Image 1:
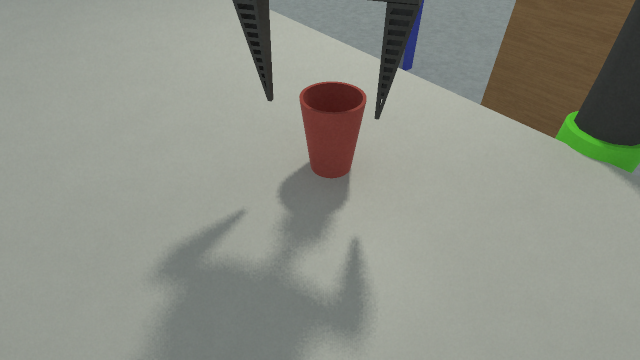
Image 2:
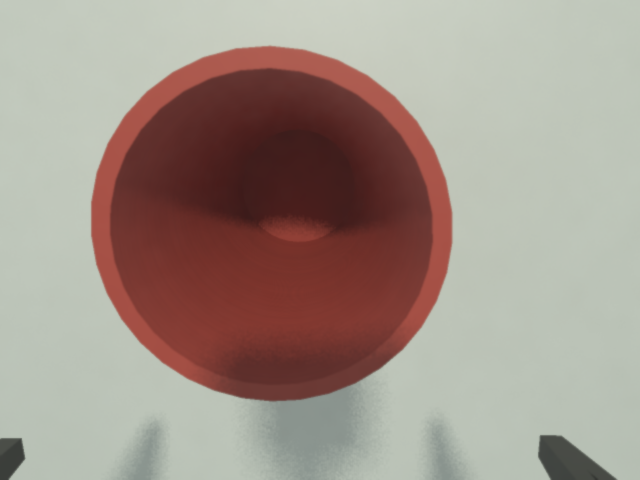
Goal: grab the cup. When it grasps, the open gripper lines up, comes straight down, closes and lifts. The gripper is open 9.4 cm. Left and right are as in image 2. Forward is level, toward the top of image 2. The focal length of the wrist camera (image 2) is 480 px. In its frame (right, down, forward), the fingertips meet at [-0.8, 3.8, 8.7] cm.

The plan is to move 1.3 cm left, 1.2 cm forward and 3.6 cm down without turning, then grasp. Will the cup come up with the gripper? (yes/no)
no
